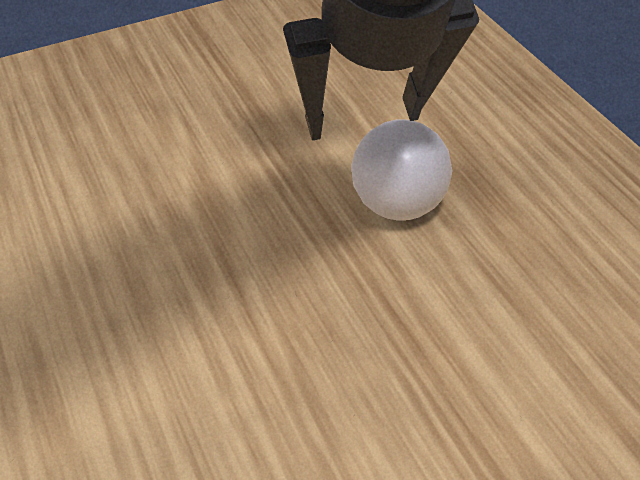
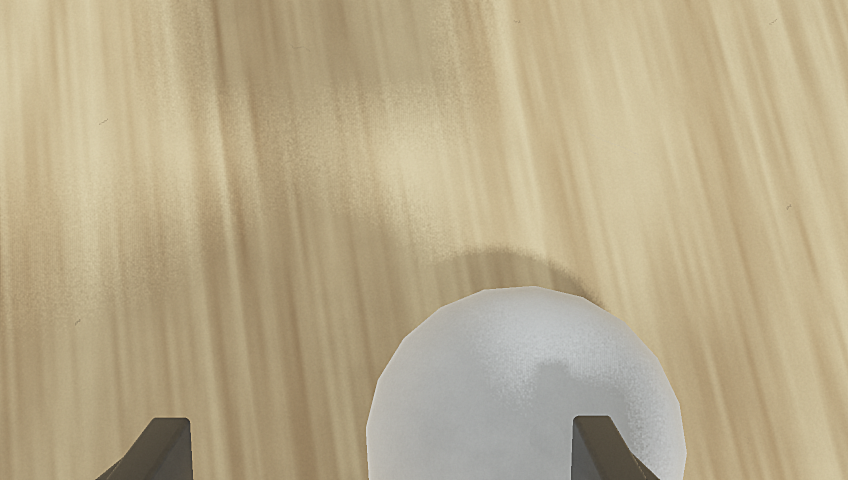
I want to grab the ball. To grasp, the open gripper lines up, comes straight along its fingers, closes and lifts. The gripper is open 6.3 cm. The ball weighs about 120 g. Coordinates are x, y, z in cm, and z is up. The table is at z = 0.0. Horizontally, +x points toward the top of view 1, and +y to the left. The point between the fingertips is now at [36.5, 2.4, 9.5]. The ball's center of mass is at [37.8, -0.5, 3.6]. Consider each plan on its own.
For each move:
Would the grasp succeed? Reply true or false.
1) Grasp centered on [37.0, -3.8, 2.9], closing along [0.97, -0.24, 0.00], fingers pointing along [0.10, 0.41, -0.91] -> false
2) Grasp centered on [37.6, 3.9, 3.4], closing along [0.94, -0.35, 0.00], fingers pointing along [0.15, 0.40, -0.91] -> false
